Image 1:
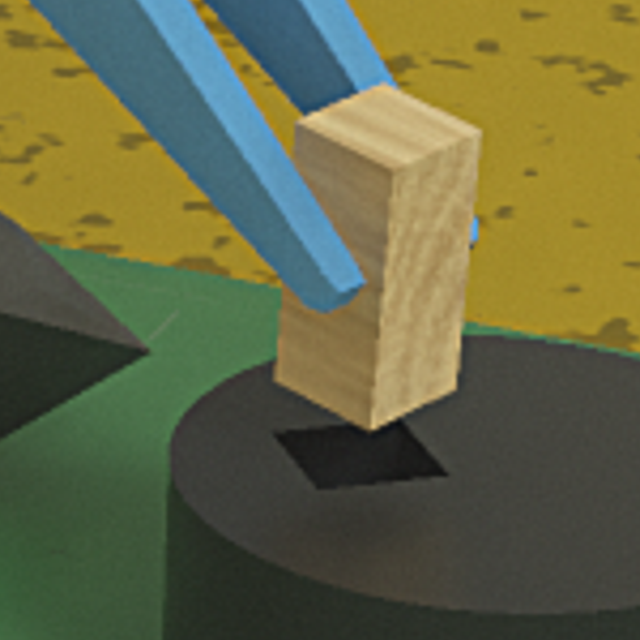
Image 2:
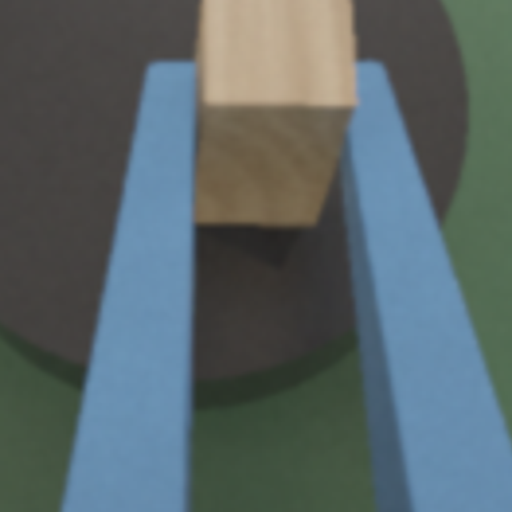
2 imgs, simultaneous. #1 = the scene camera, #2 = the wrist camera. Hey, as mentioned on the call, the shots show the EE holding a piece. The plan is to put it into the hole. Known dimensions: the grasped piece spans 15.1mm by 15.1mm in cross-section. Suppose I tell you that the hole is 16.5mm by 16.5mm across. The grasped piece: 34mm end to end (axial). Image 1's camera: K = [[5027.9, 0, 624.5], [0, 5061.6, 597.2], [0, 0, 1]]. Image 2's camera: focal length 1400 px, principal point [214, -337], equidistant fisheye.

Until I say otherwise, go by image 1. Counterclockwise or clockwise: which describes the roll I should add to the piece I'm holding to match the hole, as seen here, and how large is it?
Clockwise, 28°.

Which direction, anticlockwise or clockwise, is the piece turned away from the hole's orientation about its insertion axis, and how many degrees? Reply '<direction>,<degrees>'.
anticlockwise,28

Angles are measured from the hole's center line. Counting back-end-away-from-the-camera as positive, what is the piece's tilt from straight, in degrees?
-6 degrees

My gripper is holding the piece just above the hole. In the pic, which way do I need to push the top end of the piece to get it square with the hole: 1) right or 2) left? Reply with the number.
2

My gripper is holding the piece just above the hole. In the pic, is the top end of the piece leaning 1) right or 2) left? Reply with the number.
1
